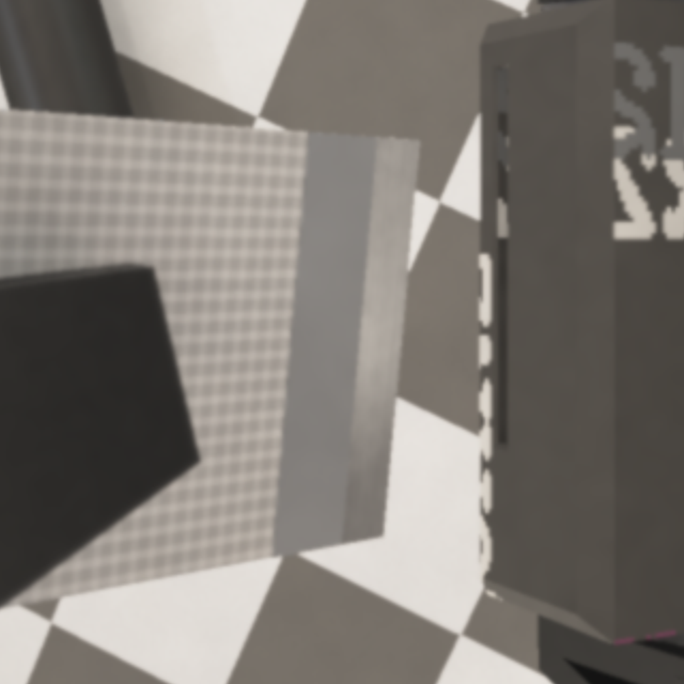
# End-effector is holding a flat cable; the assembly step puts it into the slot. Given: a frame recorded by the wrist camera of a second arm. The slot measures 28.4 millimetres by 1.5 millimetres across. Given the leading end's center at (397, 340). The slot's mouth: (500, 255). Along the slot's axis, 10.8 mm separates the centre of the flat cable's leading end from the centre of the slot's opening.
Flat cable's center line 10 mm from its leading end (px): (287, 346)
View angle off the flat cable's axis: 46°
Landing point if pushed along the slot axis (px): (528, 334)
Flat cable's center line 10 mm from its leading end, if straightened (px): (264, 345)

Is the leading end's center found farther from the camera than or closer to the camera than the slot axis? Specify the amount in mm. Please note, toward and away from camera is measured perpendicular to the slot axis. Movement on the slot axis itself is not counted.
3.5 mm closer

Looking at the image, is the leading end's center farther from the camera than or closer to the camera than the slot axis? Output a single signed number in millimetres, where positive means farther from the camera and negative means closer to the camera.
-3.5

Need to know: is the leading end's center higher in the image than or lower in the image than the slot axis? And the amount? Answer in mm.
5.9 mm lower

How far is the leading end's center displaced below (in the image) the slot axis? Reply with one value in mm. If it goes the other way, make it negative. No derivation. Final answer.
5.9

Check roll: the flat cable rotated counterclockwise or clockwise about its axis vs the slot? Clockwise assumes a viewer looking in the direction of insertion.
Clockwise

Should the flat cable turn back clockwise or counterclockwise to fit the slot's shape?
counterclockwise

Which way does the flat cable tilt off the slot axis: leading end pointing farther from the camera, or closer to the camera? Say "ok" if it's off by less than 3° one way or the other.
Farther
